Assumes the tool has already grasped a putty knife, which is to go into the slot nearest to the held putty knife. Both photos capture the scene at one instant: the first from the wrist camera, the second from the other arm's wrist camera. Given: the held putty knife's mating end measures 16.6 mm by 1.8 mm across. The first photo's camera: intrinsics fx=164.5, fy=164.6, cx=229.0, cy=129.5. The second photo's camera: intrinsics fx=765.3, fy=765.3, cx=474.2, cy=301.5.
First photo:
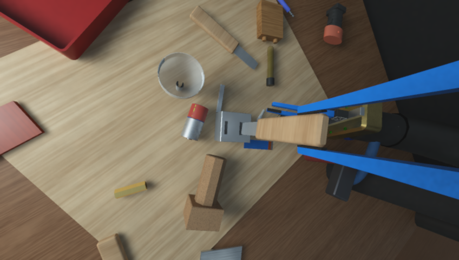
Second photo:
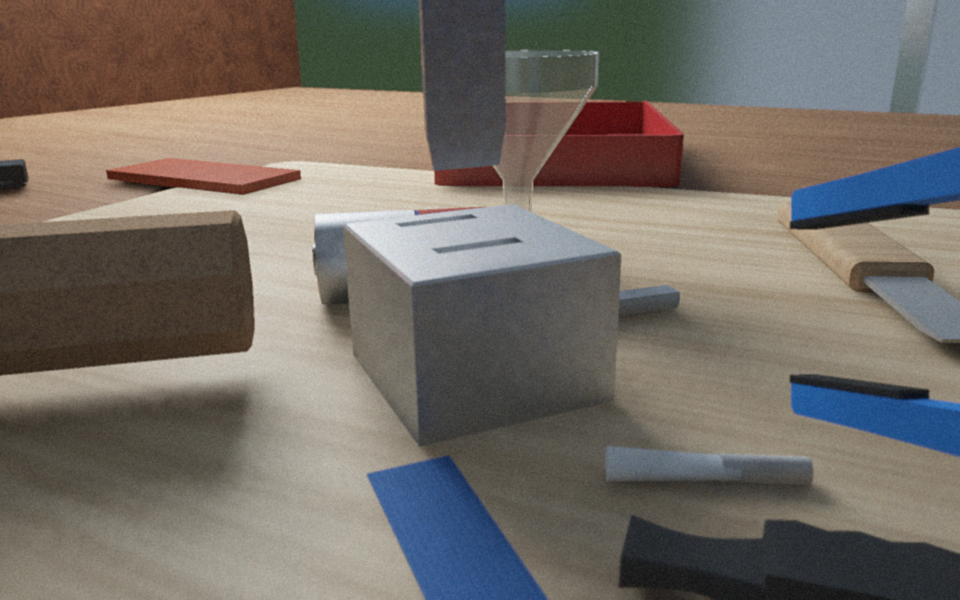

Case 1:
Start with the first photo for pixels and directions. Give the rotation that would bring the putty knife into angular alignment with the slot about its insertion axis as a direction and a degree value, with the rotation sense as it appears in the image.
anticlockwise 5 deg
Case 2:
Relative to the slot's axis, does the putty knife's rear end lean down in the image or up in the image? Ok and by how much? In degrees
Down, 1°
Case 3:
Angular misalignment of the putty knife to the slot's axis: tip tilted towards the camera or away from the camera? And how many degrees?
Towards, 1°
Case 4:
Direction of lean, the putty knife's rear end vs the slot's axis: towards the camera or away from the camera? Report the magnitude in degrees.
Away, 1°
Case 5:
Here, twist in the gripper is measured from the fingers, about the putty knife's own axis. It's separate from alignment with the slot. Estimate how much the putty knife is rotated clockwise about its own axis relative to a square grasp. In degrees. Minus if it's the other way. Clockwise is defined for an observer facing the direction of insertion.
8
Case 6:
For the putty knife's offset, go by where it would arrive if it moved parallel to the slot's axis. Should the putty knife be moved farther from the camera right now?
Yes
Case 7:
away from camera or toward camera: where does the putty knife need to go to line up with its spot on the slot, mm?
away from camera, 5 mm
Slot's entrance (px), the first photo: [240, 128]
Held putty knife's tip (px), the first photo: [242, 128]
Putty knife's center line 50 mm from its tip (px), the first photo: [261, 129]
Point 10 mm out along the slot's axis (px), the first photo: [243, 128]
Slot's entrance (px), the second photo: [478, 245]
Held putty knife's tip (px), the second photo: [466, 167]
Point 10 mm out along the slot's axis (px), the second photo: [477, 197]
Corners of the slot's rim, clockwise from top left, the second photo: [430, 248], [515, 237], [524, 242], [438, 254]
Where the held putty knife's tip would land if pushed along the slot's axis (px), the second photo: [468, 239]
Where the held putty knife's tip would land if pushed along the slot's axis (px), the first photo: [237, 128]
